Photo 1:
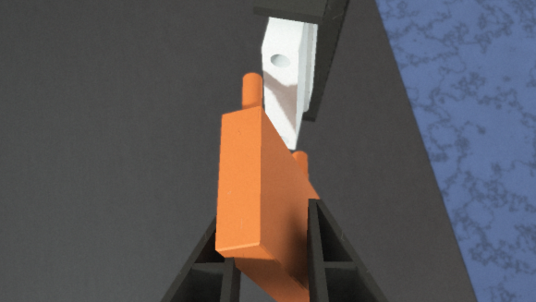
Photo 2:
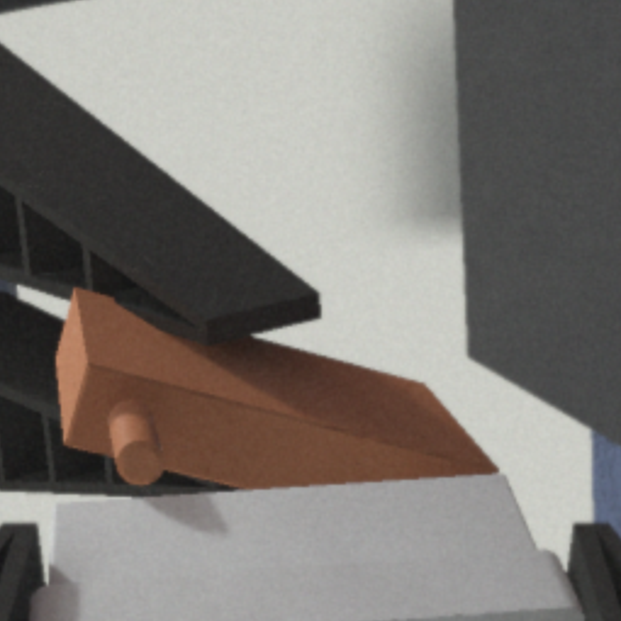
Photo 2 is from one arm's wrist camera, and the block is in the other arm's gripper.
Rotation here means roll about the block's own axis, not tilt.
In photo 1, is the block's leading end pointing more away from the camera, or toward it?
Away

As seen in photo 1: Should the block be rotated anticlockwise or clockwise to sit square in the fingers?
Clockwise

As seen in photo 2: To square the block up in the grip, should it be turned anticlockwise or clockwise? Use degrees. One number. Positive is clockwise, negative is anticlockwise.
-20.6

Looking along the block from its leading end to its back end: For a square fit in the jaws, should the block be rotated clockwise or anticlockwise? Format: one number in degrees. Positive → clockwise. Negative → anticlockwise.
-20.6

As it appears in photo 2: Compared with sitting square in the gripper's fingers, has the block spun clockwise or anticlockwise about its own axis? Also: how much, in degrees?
20.6° clockwise
